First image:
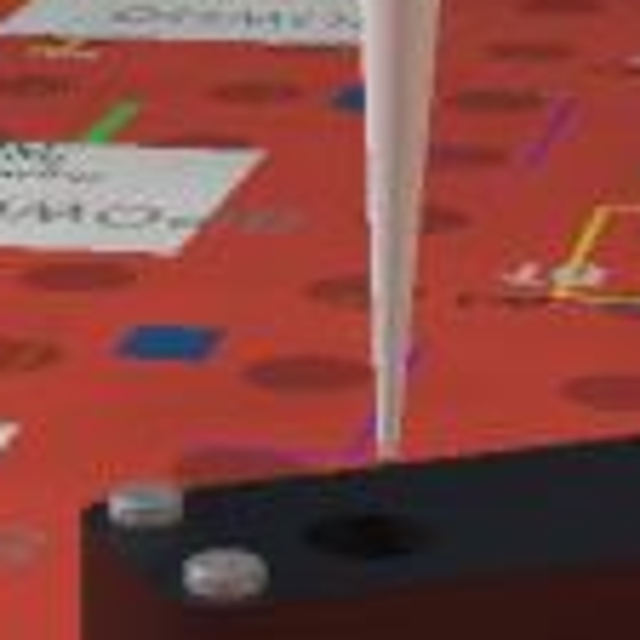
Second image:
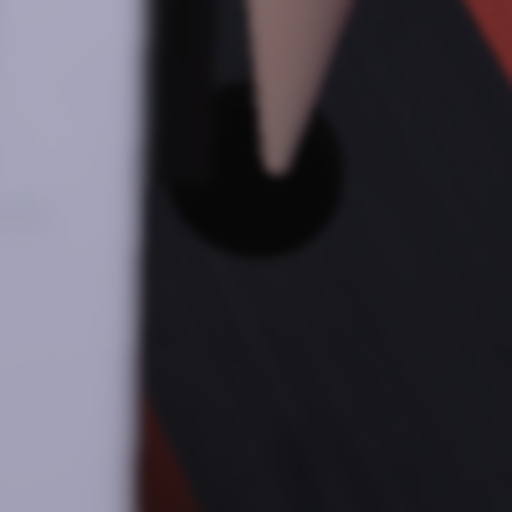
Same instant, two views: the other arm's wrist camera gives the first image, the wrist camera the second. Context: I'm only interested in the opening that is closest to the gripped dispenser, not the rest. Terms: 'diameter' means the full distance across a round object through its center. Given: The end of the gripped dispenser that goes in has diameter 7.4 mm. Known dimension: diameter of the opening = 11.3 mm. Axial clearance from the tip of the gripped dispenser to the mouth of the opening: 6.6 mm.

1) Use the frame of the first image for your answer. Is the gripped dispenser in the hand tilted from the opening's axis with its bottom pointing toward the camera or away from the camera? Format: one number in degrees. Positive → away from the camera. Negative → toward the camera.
+0.1
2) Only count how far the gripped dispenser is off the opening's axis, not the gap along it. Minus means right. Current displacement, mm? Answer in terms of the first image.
-1.4 mm
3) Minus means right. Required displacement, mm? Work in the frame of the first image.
1.4 mm
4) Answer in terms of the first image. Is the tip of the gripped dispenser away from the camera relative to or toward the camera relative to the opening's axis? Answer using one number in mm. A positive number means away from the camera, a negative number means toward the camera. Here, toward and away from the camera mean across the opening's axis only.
+1.1
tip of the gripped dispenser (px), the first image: (388, 455)
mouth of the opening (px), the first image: (369, 536)
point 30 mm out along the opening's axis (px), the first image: (379, 177)
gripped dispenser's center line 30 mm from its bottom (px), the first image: (398, 91)
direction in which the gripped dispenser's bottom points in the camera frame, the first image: [0.04, 0.92, 0.38]
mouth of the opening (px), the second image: (254, 168)
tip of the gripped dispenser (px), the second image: (277, 159)
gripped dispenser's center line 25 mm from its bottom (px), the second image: (295, 27)
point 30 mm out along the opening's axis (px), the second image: (272, 14)
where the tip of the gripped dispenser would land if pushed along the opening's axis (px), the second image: (273, 189)
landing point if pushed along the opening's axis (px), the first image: (386, 532)
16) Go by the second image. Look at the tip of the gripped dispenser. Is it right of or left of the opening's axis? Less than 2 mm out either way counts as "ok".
ok
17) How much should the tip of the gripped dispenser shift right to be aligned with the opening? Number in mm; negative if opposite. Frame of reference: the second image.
-1.3
